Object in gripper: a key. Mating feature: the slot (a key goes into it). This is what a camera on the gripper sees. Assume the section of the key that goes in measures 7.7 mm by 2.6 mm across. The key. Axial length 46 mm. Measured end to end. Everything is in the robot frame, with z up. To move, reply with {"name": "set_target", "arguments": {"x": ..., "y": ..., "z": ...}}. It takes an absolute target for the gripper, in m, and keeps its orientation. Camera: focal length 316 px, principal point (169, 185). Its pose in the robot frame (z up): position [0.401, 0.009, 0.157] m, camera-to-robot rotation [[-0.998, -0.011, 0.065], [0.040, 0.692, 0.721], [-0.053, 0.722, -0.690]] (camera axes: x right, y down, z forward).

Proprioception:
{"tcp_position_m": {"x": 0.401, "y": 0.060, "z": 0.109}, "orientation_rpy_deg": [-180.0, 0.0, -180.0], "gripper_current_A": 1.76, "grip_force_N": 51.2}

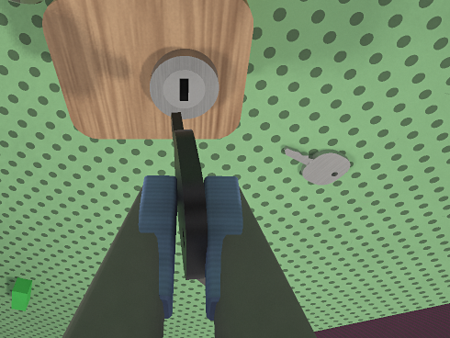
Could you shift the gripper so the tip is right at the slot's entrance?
{"name": "set_target", "arguments": {"x": 0.399, "y": 0.061, "z": 0.091}}
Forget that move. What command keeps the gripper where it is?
{"name": "set_target", "arguments": {"x": 0.401, "y": 0.060, "z": 0.109}}
